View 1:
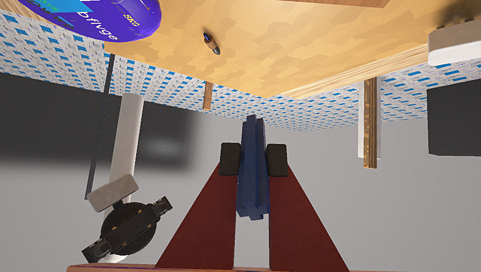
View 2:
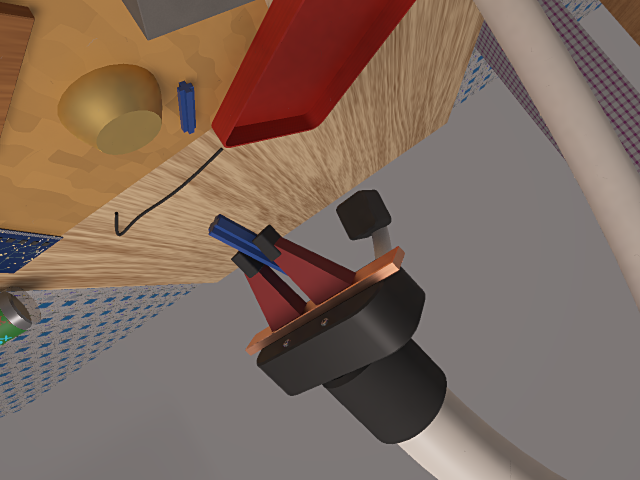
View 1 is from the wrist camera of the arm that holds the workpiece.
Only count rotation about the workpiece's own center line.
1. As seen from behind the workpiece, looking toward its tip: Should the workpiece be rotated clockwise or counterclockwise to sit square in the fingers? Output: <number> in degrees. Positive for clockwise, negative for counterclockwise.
17
